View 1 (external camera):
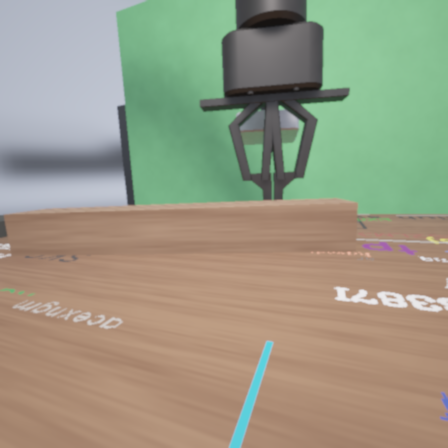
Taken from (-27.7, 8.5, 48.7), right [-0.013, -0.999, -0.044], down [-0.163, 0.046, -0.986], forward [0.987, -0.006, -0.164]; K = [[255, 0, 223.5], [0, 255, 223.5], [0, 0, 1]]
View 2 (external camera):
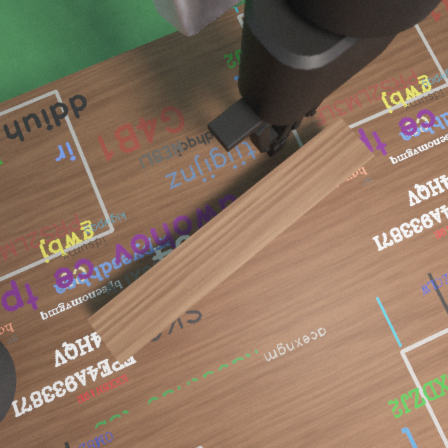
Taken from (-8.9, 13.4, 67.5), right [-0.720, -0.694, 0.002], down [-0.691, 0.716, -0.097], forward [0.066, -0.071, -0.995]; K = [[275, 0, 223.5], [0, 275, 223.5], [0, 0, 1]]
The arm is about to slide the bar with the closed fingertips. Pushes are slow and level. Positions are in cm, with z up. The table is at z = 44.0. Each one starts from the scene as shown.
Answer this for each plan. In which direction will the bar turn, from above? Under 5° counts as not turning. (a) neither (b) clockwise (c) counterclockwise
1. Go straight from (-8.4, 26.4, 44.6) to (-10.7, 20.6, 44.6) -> c
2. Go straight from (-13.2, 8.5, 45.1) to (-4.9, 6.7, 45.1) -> c
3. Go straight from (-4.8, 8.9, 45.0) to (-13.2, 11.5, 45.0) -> b
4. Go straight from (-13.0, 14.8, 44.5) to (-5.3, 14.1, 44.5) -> b
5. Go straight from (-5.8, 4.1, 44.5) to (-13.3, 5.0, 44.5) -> b
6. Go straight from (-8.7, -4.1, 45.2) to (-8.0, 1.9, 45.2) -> a
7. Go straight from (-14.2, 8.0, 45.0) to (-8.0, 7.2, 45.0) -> c
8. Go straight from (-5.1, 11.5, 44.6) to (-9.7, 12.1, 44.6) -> a
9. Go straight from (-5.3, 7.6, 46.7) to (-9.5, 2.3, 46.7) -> b
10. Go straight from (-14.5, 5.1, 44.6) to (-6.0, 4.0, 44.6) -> c
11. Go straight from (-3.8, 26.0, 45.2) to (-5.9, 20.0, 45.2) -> a
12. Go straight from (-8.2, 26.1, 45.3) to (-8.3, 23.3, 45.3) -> a
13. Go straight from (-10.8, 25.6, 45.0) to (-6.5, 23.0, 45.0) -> b
